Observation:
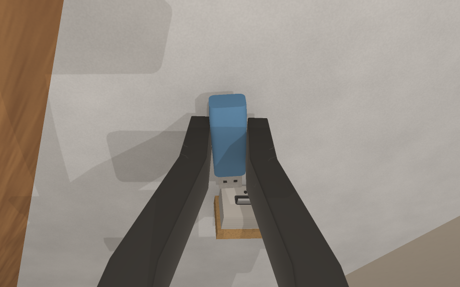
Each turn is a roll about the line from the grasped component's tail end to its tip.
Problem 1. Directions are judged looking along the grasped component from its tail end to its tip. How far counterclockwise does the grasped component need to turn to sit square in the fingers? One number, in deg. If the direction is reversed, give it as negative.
-5

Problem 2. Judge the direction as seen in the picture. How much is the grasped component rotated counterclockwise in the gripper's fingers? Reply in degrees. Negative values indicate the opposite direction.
5

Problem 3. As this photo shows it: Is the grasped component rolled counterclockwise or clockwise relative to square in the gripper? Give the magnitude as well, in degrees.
Counterclockwise, 5°

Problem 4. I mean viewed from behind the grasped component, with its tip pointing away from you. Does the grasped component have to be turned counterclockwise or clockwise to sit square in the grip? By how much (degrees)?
Clockwise, 5°
